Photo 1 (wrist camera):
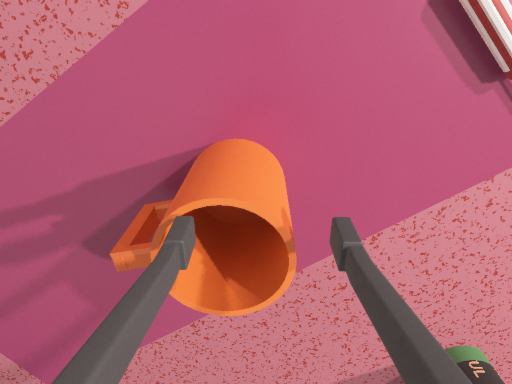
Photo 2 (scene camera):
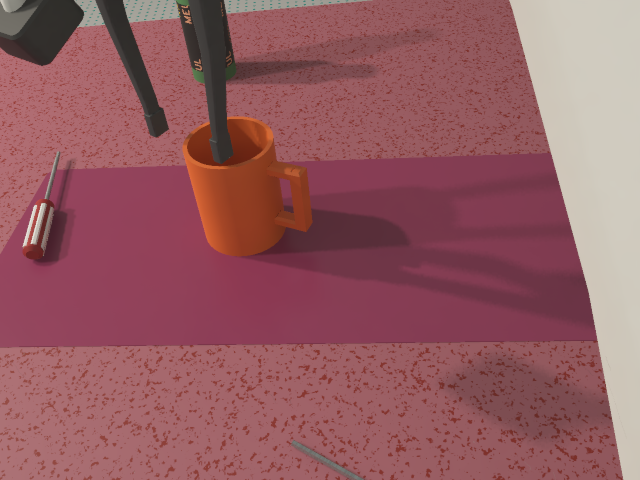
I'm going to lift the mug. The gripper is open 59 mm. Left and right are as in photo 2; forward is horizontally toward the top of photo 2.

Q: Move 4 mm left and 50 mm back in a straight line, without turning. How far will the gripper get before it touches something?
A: All the way
